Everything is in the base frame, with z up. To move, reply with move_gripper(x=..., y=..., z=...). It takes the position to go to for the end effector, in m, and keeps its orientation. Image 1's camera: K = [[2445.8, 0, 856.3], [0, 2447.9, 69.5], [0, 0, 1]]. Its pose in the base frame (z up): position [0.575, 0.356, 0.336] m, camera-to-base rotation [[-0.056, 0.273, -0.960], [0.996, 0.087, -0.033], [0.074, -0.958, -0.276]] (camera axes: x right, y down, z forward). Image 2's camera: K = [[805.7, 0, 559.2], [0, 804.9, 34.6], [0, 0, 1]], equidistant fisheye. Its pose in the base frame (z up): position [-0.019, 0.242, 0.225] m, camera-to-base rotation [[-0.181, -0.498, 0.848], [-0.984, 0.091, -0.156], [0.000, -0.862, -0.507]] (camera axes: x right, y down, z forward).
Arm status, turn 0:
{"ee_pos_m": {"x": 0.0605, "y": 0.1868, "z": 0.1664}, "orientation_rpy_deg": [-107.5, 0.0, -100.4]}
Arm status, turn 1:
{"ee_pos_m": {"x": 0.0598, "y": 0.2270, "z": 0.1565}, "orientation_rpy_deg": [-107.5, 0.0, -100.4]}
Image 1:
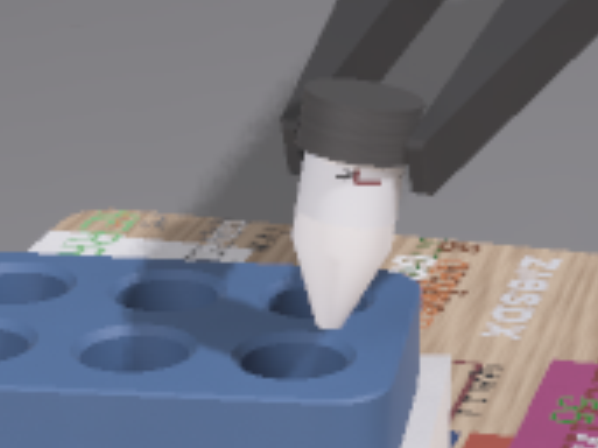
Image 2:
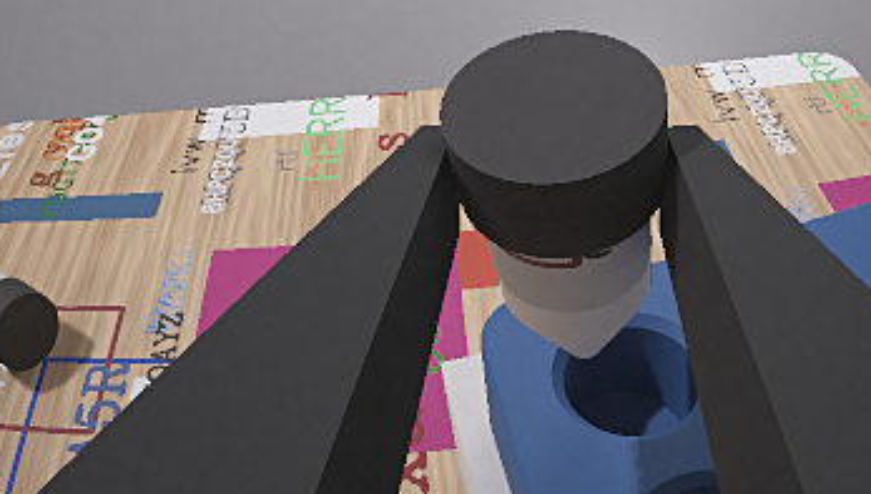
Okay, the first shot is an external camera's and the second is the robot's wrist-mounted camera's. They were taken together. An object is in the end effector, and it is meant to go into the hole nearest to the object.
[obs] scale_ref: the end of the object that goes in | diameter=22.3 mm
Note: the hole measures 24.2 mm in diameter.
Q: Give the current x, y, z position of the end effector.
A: {"x": 0.0598, "y": 0.2270, "z": 0.1565}
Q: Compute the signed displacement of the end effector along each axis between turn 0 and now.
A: {"x": -0.0007, "y": 0.0402, "z": -0.0099}
